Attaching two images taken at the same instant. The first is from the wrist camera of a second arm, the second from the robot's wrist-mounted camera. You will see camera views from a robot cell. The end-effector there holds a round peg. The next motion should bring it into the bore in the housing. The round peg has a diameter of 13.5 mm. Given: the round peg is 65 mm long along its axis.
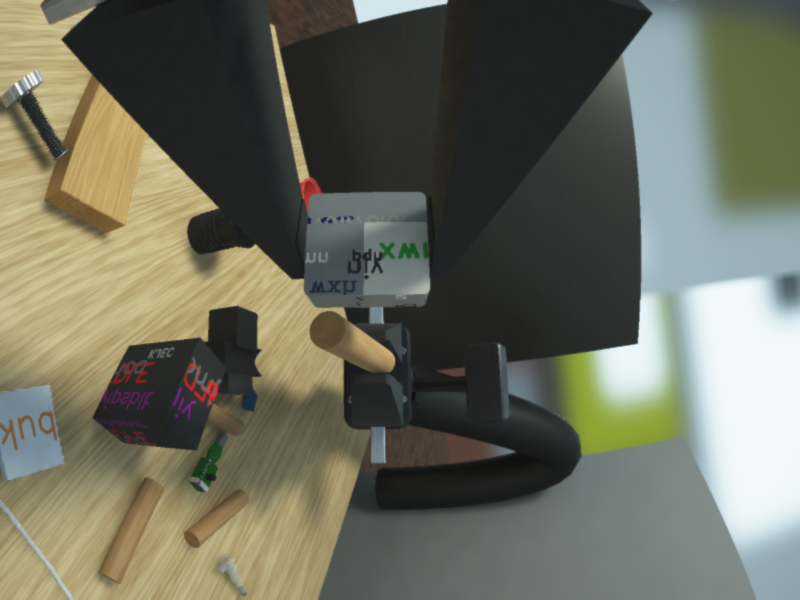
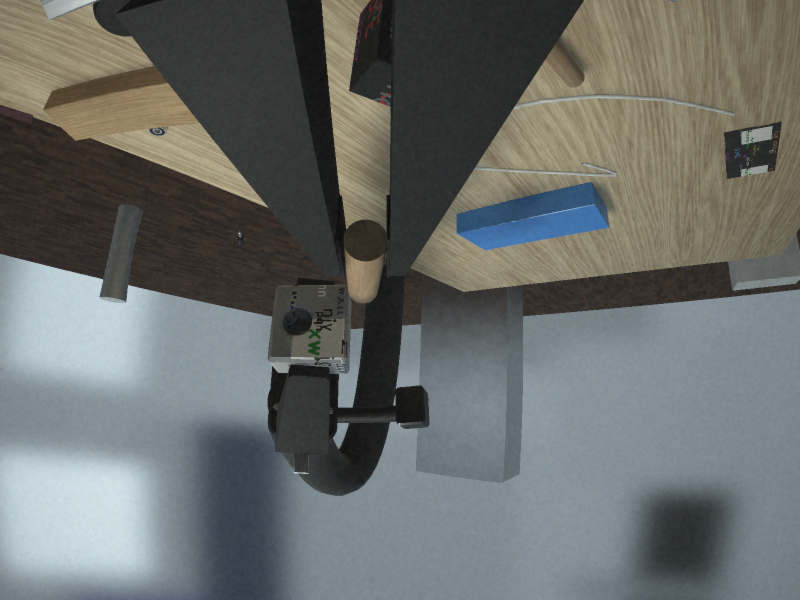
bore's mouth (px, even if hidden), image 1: (368, 246)
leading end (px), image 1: (326, 329)
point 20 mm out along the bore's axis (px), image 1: (371, 265)
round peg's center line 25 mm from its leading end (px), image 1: (352, 345)
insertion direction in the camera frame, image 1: [0.02, -0.25, -0.97]
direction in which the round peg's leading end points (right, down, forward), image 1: [-0.26, -0.30, -0.92]
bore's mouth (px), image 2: (296, 320)
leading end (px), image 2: (363, 289)
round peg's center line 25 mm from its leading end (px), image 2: (363, 274)
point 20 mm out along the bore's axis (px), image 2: (287, 299)
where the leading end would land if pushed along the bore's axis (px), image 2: (363, 291)
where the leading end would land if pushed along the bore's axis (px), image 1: (326, 328)
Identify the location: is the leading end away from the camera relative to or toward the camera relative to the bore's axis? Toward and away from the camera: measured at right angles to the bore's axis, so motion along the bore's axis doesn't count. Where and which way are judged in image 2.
away
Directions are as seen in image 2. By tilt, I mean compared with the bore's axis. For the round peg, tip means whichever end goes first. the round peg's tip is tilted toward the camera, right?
no
